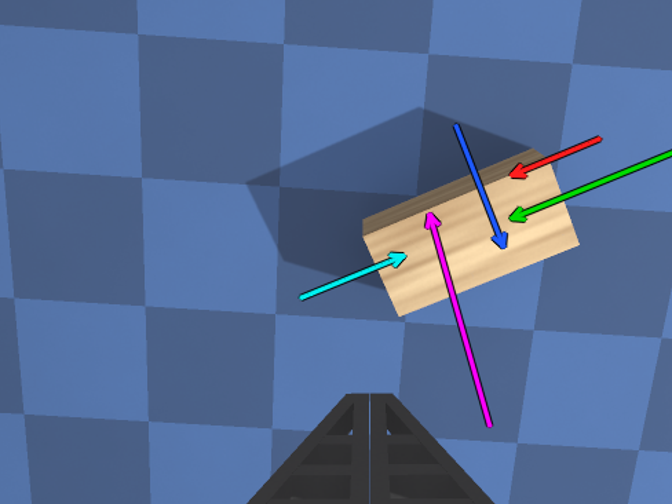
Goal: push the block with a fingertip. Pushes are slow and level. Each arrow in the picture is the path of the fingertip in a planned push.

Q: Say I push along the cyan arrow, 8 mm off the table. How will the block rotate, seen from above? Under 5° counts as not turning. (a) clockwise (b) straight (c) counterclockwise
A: b
